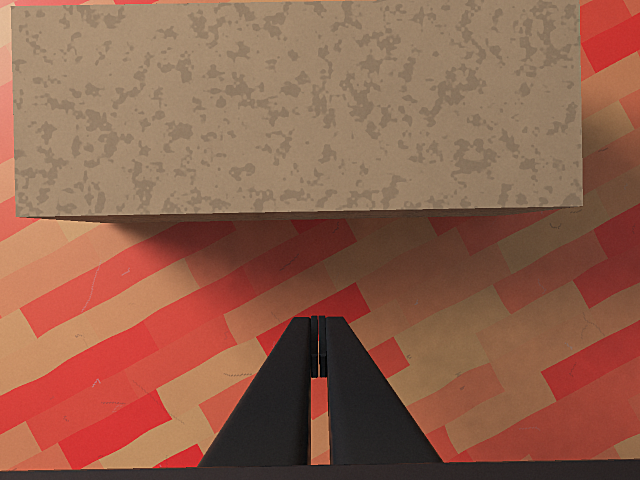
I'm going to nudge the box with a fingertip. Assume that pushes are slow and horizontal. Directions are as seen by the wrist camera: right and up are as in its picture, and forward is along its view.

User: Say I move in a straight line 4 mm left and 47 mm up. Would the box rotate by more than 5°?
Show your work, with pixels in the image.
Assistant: The push goes from (318, 325) to (301, 145).
In the image, it goes mostly up.
The center of mass is at (301, 130). Projected to the push's height, it's at (300, 119).
The push's line passes through the center of mass.
Pushing up, through the center of mass, slides it with almost no turn.
Answer: No

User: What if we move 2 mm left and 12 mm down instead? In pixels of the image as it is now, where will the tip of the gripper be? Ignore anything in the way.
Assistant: (310, 370)

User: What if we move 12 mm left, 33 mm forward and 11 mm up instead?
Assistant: (281, 273)

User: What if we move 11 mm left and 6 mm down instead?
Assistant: (274, 348)
